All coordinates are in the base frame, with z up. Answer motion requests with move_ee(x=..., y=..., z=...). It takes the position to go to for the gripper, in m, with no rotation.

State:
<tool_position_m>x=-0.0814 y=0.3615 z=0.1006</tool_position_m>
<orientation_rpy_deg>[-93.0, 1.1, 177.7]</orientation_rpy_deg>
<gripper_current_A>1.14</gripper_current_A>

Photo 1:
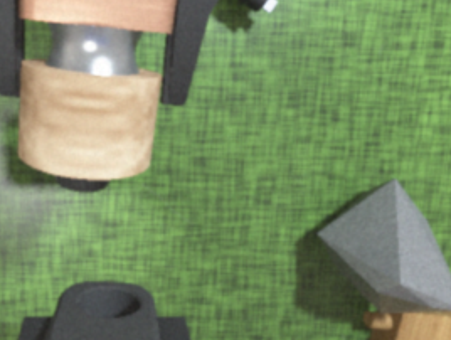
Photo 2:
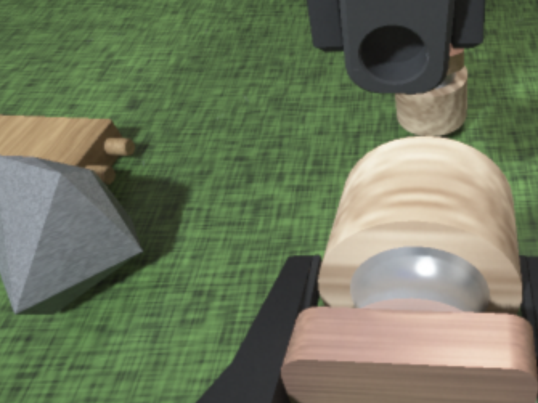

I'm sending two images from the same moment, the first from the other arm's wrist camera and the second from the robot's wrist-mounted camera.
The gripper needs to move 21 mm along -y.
move_ee(x=-0.0814, y=0.3405, z=0.1006)
